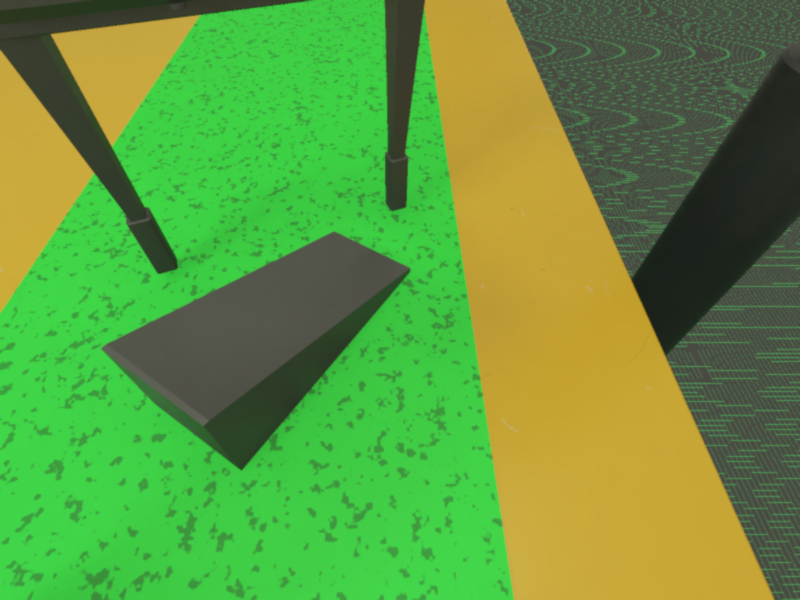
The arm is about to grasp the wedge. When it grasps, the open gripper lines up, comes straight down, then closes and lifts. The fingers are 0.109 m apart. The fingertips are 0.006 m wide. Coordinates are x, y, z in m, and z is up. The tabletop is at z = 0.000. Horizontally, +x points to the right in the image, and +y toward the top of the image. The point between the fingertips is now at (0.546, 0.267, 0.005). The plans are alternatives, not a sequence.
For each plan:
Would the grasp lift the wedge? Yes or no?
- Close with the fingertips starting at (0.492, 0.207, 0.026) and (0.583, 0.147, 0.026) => Yes
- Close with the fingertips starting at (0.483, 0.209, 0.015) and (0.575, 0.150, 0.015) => Yes
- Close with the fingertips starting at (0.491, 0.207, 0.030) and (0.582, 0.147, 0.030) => Yes
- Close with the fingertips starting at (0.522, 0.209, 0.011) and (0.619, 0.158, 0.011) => Yes
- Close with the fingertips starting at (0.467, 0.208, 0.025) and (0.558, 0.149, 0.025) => Yes
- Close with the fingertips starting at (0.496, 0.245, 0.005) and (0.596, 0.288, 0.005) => No
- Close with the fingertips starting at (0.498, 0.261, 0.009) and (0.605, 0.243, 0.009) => No
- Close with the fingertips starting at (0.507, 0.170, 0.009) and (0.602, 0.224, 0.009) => No
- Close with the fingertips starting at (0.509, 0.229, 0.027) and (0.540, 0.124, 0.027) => No
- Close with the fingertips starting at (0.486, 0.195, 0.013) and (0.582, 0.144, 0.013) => Yes
